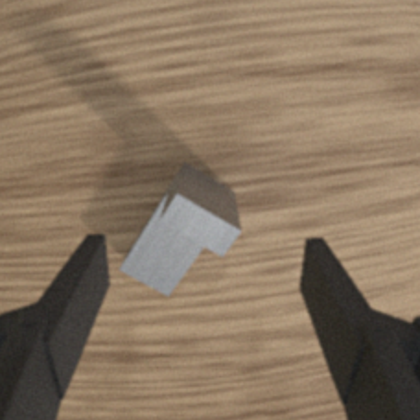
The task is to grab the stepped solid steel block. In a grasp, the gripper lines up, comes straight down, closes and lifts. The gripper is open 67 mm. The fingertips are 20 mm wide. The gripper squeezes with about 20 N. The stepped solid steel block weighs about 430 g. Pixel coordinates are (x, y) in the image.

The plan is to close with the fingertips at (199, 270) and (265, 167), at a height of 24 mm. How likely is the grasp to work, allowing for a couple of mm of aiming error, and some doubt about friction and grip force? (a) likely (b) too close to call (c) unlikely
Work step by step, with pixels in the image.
Way in: clear.
The fingers overlap it by 28 mm from their tips.
Width at the pads: 15 mm
Once gripped, the pads press on it head-on.
Weight: about 430 g
Center of mass: (183, 225), 23 mm horizontally from the middle of where it's gripped
The pads can hold that.
Answer: a
